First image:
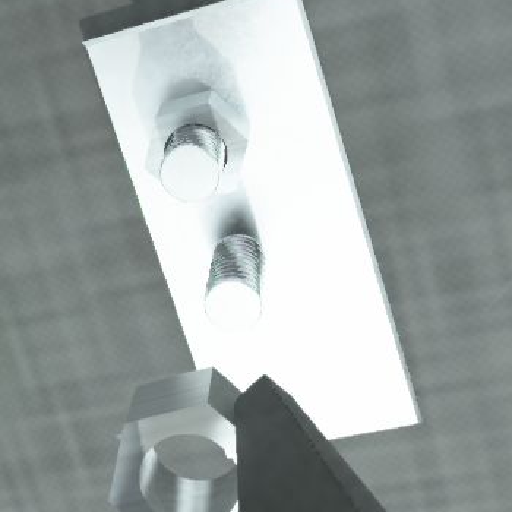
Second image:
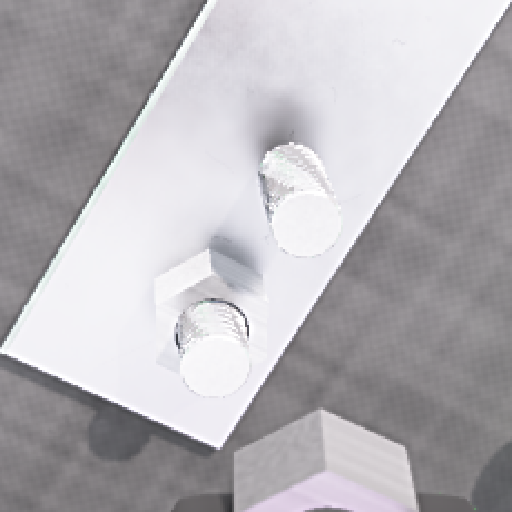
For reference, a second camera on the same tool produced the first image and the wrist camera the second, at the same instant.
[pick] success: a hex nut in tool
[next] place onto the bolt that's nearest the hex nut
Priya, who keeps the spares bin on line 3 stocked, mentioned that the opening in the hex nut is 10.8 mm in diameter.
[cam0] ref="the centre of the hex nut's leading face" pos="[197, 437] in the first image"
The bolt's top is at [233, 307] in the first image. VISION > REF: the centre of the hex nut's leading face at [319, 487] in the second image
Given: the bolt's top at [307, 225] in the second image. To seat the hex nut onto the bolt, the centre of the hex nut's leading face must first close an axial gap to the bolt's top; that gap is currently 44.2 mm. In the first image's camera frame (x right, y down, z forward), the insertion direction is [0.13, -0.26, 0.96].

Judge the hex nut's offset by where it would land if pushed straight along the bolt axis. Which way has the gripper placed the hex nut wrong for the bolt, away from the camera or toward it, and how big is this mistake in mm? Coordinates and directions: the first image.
Toward the camera, 7.8 mm.

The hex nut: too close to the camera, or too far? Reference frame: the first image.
Too close

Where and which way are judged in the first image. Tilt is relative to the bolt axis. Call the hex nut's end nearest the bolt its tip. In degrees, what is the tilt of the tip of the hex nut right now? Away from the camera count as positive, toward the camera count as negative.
+6°

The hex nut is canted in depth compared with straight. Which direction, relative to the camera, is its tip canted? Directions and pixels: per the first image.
Away from the camera
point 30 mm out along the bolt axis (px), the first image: [218, 421]
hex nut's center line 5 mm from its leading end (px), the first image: [192, 462]
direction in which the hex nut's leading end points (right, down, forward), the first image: [0.12, -0.16, 0.98]
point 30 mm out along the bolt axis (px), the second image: [346, 345]
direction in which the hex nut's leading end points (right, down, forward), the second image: [-0.04, -0.33, 0.94]
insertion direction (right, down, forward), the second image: [-0.12, -0.27, 0.96]
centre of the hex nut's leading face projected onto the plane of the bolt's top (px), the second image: [269, 271]
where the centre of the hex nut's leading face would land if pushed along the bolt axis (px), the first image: [224, 262]

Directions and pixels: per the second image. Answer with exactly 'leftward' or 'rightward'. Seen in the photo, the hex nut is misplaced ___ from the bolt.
leftward

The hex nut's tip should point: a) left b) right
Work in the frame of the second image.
a

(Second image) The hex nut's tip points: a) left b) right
b
